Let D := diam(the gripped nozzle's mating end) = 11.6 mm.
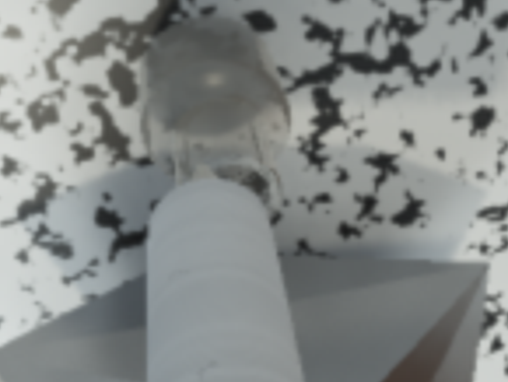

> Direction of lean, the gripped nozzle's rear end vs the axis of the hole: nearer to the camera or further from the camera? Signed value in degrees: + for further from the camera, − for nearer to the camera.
-7.0
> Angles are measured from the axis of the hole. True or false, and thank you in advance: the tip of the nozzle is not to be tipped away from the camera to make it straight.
True
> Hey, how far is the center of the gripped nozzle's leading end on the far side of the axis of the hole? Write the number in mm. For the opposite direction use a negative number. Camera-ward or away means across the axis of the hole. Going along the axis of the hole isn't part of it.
-10
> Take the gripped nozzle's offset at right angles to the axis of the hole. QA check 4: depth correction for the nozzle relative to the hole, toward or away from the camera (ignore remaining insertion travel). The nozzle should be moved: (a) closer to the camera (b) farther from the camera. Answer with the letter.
b
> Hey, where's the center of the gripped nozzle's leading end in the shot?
(202, 170)
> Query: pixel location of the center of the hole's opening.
(231, 198)
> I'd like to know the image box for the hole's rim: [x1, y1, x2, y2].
[191, 165, 270, 229]
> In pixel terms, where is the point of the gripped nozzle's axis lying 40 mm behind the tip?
(219, 333)
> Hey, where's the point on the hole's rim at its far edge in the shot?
(236, 228)
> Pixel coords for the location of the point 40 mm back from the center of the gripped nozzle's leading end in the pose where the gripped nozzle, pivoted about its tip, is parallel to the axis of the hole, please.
(232, 361)
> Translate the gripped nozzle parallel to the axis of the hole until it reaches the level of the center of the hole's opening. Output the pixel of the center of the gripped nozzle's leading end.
(200, 154)
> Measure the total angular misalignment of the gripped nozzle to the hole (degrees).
7.1°
